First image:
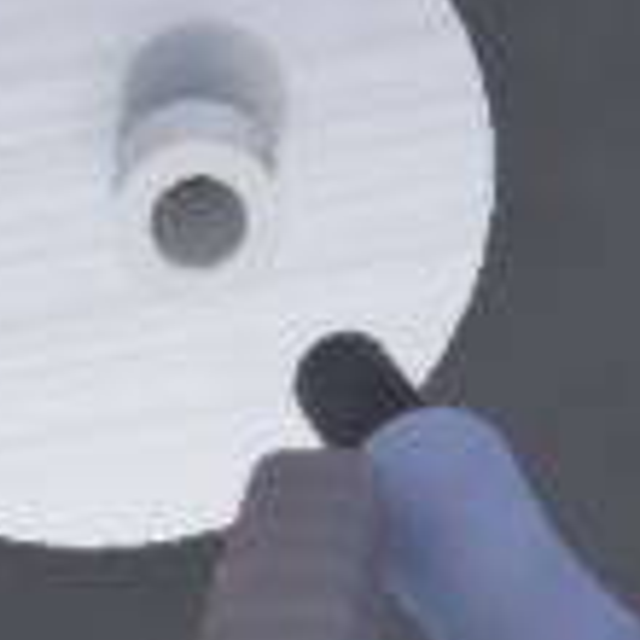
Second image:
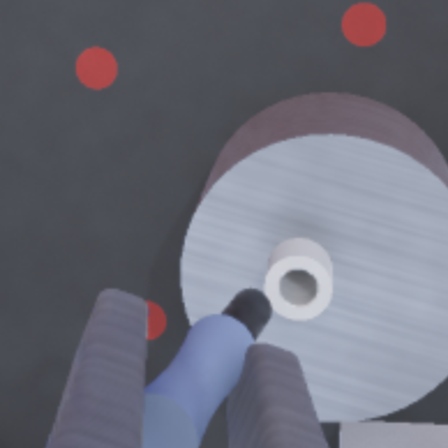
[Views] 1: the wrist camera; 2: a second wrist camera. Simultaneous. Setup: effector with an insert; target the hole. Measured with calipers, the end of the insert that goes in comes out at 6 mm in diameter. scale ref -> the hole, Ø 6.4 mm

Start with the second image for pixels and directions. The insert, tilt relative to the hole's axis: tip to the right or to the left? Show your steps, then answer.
Tip at (252, 307)
30 mm back along its center line: (189, 391)
If it were straight, that would be at (234, 408)
The difference has a component of 47.2 px to the left
At about 8.46 px/mm, that's 47.2 / 8.46 = 5.6 mm
Its back end leans asin(5.6 / 30) = 11° that way, so its tip points to the right
=> Right
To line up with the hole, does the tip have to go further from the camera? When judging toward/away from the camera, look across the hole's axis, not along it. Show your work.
The second image: tip at (252, 307), hole at (298, 288)
The first image: tip at (341, 377), hole at (198, 224)
Let g be the gap along the axis, d the offset away from the second image's camera, and s the offset to the right in the second image
s ≈ -6.5 mm
In the second image it looks 3.4 mm out along the axis: 0.37 g + 0.93 d + 0.05 s = 3.4
In the first image it looks 9.6 mm out along the axis: 0.35 g - 0.92 d + 0.2 s = 9.6
Solving: g = 20.4 mm, d = -4.1 mm
=> Yes
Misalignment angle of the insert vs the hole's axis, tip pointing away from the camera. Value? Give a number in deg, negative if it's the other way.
+2
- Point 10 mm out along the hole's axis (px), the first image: (204, 281)
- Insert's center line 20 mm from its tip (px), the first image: (448, 523)
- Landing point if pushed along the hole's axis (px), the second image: (261, 258)
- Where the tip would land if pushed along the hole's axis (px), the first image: (315, 250)
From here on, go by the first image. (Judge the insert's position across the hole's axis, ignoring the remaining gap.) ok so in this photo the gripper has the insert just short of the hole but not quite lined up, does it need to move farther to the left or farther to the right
farther to the left
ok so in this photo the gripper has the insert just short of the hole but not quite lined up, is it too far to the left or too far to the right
too far to the right
